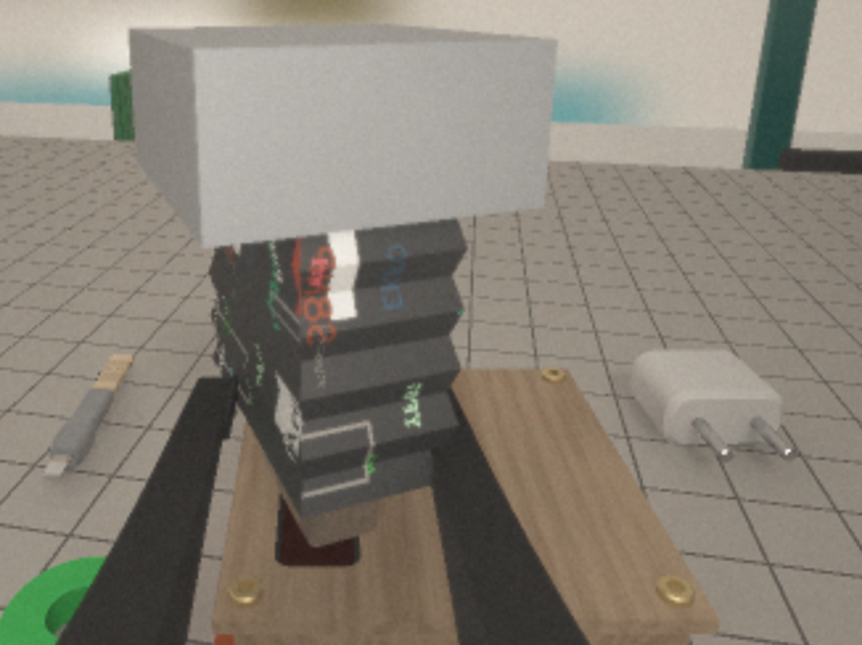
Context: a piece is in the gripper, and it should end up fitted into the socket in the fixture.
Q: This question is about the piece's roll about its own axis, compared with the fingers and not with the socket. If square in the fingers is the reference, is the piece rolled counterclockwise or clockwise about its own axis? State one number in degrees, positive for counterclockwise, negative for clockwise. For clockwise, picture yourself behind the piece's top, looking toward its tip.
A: 21.5

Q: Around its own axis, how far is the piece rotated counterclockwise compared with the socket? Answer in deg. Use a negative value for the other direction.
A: 21.5

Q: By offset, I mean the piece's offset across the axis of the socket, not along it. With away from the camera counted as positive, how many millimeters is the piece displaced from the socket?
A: -4 mm

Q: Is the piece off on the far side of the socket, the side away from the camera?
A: No

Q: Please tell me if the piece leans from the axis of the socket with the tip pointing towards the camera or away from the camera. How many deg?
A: 1.5° towards
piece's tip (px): (316, 493)
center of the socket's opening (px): (318, 507)
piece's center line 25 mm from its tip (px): (316, 381)
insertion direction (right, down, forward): [0.00, 0.96, 0.29]
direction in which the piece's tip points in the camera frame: [0.00, 0.96, 0.27]
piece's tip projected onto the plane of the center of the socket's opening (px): (316, 522)
